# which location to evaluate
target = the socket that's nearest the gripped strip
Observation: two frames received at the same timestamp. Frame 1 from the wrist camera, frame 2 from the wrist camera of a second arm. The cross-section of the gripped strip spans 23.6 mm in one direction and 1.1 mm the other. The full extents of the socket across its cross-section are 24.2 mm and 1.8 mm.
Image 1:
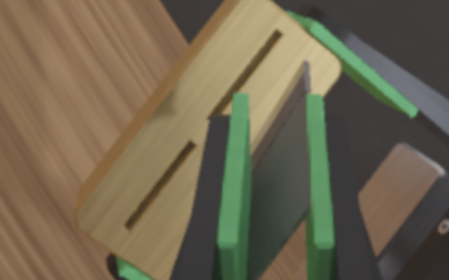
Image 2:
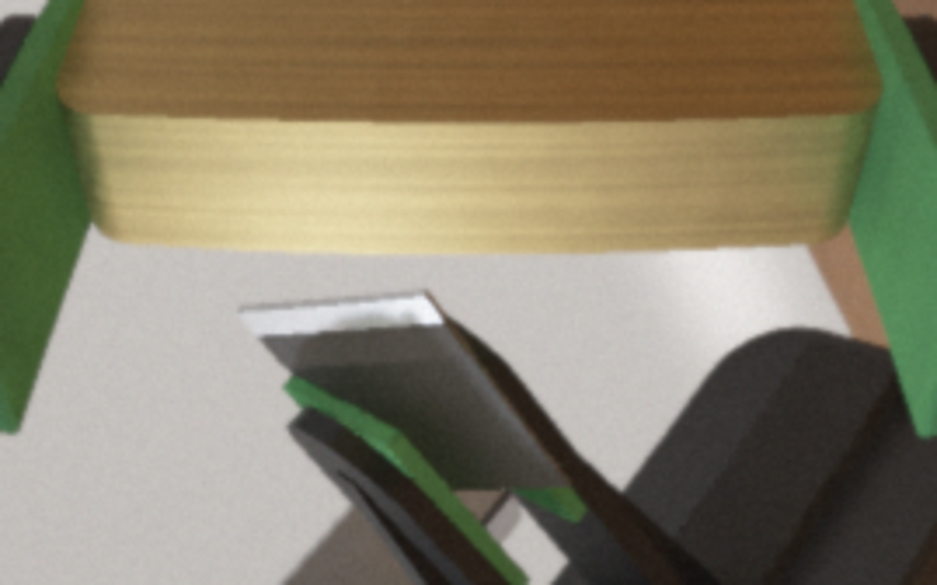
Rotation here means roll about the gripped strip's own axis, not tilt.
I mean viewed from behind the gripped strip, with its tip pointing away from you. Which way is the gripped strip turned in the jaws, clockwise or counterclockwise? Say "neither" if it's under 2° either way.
clockwise

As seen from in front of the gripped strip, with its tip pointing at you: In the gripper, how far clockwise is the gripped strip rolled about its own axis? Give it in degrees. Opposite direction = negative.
-28

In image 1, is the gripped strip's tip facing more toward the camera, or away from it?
away

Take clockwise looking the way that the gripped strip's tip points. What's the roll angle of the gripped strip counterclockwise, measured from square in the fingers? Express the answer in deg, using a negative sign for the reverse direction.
-28

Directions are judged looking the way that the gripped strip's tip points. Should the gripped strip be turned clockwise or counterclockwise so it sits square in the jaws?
counterclockwise
